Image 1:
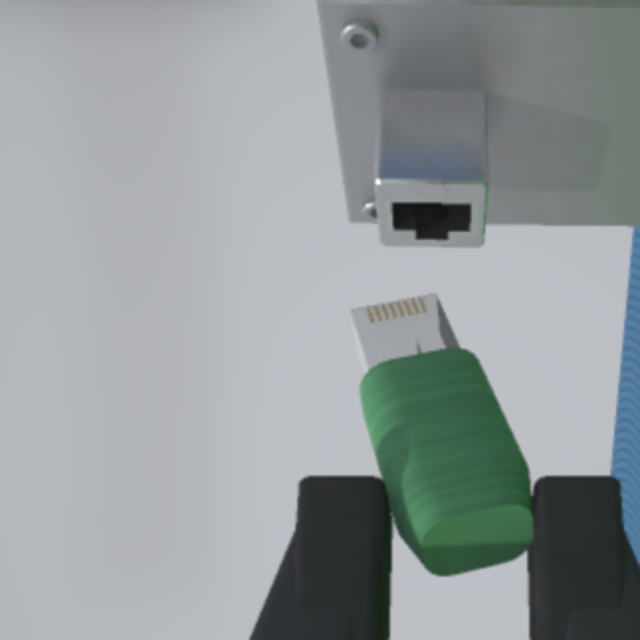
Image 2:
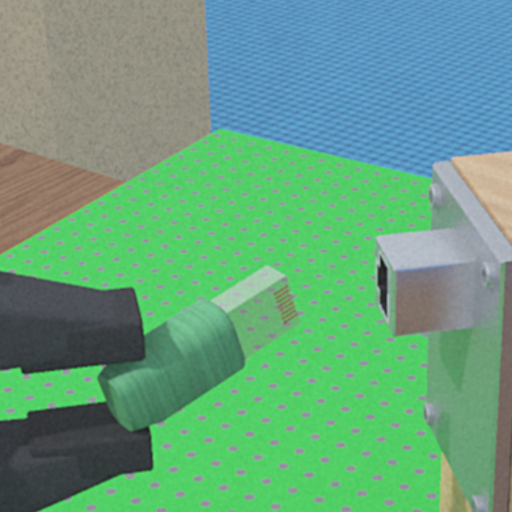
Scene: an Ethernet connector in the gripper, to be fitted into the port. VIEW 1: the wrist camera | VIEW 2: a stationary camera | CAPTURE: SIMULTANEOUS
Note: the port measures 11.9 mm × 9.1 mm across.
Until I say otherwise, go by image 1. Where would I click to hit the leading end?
(395, 321)
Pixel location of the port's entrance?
(431, 217)
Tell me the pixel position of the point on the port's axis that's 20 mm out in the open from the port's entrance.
(430, 332)
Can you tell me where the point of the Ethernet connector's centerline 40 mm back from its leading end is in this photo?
(475, 535)
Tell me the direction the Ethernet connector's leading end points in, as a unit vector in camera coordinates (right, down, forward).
[-0.26, -0.66, 0.71]
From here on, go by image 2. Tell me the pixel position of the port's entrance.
(383, 286)
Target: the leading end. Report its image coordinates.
(285, 293)
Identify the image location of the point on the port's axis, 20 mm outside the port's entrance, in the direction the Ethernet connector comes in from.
(289, 297)
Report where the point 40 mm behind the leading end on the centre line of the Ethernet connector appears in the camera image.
(118, 400)
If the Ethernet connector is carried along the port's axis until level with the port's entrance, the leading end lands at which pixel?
(392, 281)
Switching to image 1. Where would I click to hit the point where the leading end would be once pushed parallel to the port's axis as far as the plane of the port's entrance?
(399, 188)
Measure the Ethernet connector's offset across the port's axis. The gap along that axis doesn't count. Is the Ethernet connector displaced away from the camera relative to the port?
No
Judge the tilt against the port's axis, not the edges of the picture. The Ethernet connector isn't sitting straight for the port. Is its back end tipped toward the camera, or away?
Toward
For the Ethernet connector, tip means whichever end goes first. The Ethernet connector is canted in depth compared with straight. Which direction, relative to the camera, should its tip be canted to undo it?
Toward the camera
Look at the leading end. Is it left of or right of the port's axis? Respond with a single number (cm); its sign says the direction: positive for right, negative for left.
-0.48
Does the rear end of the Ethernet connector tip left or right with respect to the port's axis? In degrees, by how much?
Right, 13 degrees
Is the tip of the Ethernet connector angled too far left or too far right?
Too far left
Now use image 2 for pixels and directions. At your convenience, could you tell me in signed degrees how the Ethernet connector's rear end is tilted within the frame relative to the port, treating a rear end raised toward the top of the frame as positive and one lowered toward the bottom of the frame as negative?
-24°
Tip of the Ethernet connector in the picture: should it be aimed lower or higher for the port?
lower
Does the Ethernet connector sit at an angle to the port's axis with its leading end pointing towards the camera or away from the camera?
Away
